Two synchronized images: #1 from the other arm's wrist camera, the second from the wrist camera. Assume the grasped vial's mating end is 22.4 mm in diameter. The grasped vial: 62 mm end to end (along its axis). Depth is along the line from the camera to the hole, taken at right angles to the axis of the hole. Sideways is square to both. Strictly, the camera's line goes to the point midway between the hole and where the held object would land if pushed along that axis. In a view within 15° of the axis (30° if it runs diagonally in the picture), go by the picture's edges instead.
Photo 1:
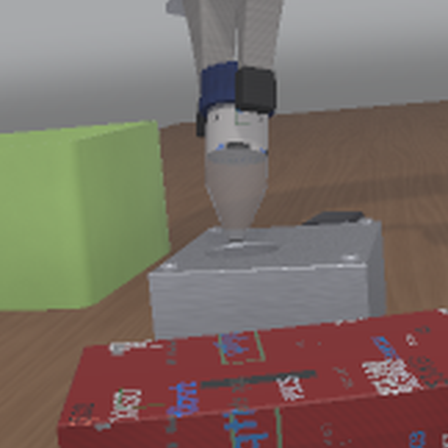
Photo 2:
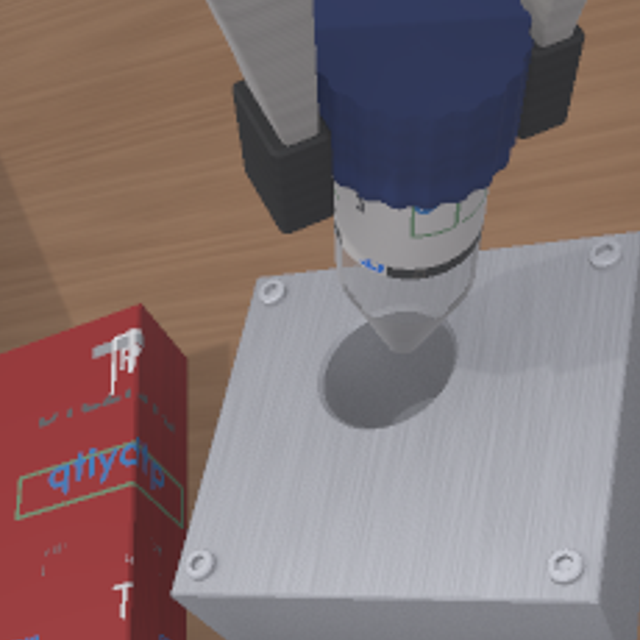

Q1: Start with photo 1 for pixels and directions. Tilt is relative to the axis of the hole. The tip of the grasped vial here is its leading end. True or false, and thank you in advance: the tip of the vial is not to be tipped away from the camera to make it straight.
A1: False
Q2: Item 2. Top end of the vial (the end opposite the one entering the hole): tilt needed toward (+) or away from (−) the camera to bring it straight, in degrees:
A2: 21°
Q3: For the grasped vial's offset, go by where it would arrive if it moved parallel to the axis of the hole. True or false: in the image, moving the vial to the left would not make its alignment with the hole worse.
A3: False
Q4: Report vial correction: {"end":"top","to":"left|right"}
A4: {"end":"top","to":"left"}
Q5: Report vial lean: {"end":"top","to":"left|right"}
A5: {"end":"top","to":"right"}
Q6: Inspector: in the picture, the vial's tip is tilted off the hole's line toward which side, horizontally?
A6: Left
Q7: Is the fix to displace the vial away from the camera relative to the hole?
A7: No
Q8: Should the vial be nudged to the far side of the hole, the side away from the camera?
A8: No
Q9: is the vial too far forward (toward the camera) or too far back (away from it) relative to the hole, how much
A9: too far back, 4.3 mm
